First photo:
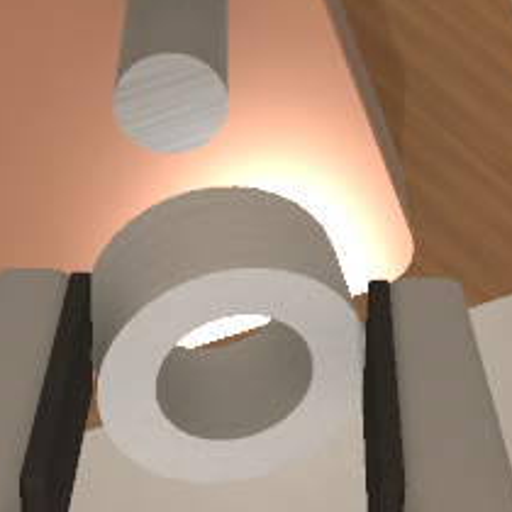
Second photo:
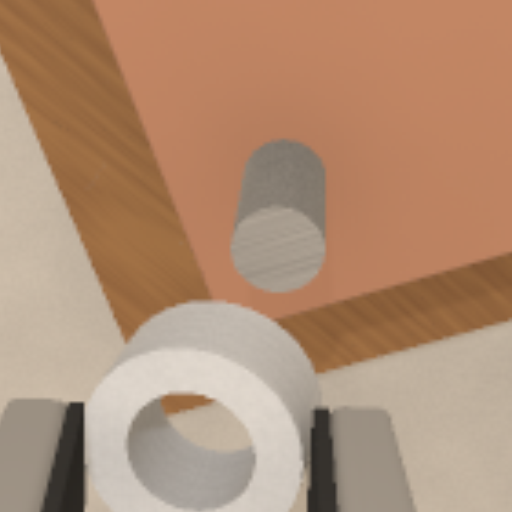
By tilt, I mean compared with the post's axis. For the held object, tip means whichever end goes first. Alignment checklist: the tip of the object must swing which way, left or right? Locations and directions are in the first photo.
right

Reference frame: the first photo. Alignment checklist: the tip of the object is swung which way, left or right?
left

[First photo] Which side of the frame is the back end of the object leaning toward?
Right

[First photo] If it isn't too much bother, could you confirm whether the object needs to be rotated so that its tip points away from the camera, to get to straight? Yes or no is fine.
Yes

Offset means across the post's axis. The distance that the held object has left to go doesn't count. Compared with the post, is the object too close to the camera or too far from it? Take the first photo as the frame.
Too close

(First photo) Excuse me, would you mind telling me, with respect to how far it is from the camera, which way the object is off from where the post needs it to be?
Too near the camera

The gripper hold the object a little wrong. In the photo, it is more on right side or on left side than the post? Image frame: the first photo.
Right side

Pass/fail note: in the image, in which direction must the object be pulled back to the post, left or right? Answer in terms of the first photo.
Left
